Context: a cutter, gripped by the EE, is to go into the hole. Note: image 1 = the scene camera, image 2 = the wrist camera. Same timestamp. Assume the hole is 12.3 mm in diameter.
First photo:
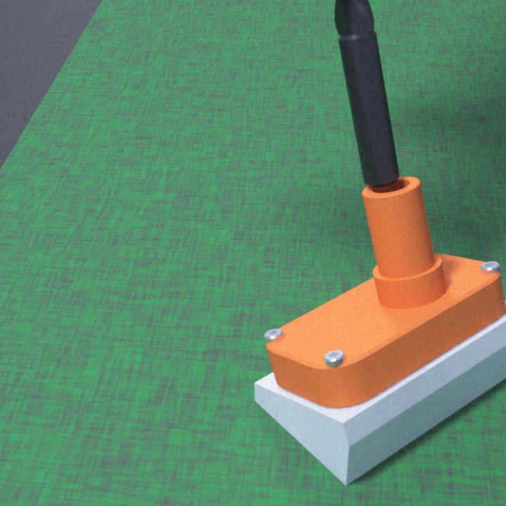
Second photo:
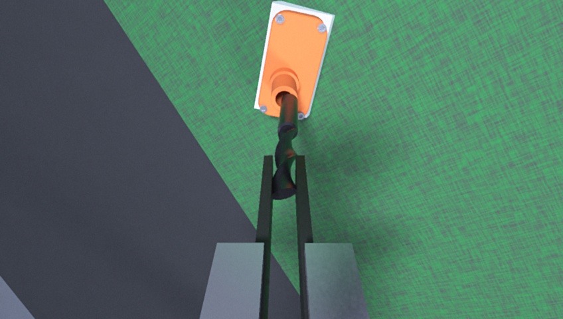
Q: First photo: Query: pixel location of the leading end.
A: [382, 182]

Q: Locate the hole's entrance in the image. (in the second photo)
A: [284, 99]

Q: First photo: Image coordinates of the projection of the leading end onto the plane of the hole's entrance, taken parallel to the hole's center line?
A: [382, 185]

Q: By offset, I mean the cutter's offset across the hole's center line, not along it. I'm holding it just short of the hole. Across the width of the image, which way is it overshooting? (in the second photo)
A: To the right.

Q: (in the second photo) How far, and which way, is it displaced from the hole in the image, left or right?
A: 3.7 mm right

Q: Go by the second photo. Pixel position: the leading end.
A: [289, 101]

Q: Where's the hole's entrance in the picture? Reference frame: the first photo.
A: [390, 186]

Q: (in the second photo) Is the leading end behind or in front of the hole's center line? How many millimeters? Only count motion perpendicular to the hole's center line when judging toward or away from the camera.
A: behind, 1.0 mm

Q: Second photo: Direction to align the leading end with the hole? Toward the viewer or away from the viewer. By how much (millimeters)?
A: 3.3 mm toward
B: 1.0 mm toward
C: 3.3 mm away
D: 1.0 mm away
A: B

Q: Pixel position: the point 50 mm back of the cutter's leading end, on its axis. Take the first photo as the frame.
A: [355, 26]

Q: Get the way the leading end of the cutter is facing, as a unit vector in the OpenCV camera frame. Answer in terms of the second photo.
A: [0.04, -0.51, 0.86]

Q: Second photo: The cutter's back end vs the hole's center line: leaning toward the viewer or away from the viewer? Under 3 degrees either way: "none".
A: none

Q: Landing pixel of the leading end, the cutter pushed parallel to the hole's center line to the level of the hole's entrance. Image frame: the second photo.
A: [289, 100]

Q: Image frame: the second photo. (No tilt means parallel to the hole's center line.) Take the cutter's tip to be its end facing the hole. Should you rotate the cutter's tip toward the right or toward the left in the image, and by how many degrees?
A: Toward the left, 2°

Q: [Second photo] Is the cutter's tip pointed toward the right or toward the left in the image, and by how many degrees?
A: Toward the right, 2°

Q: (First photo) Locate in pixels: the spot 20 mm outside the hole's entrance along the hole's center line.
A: [378, 125]

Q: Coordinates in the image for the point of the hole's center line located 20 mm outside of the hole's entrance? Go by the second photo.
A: [284, 110]

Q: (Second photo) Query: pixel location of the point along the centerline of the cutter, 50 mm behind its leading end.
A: [287, 133]

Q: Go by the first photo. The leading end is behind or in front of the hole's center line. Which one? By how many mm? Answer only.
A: behind, 3.0 mm

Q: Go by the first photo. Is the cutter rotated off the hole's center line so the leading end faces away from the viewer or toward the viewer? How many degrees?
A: away, 1 degree
